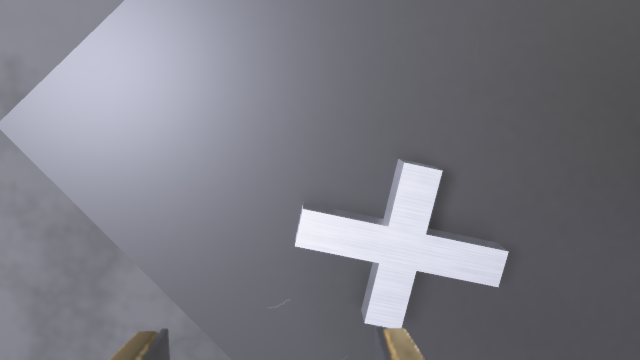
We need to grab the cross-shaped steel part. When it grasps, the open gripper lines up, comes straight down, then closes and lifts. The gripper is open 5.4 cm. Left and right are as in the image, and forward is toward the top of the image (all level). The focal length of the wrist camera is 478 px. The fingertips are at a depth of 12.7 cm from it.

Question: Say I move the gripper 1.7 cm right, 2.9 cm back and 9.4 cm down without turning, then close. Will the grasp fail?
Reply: Yes.

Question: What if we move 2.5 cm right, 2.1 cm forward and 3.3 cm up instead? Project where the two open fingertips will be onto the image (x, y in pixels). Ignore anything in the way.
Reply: [250, 345] and [531, 341]

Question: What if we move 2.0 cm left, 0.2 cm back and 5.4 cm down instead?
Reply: [157, 286] and [301, 284]
